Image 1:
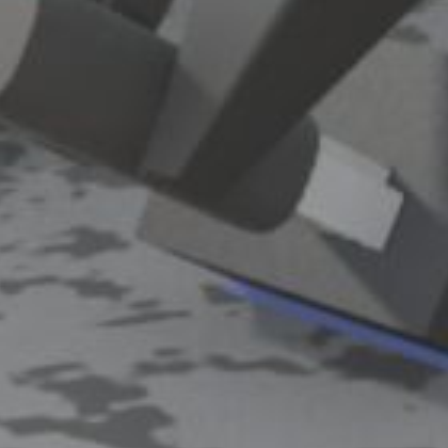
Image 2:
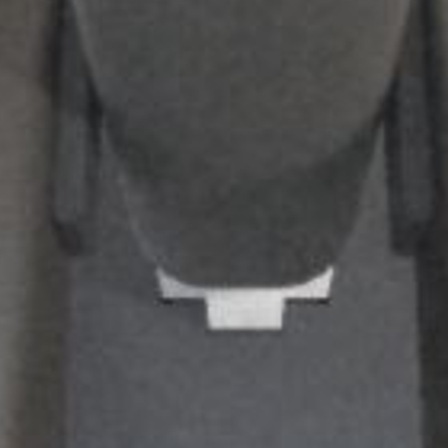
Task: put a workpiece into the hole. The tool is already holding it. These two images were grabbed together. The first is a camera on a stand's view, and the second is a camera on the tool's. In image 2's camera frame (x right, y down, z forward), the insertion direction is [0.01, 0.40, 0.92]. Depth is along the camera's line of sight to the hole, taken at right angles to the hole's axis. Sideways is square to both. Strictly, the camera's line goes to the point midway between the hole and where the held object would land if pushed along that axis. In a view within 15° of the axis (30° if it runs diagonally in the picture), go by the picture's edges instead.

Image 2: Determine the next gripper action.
It's lined up and straight, so guide it straight in.
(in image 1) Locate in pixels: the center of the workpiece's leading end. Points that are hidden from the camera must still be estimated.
[358, 212]
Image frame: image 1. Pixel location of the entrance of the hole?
[359, 212]
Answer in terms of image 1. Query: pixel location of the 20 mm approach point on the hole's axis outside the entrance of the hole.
[238, 153]
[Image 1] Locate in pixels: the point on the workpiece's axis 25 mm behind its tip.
[205, 139]
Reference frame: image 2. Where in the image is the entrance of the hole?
[245, 256]
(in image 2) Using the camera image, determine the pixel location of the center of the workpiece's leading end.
[245, 254]
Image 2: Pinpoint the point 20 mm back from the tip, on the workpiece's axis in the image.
[243, 152]
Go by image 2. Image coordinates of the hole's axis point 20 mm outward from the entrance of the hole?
[244, 156]
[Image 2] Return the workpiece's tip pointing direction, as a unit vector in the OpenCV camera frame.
[0.02, 0.40, 0.92]
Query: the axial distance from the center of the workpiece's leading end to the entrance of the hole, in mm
0
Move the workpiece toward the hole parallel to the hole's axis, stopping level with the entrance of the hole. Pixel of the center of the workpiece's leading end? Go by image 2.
[245, 254]
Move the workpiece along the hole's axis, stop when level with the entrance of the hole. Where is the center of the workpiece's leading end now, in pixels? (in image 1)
[359, 213]
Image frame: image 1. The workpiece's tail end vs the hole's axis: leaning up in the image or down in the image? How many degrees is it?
0 deg
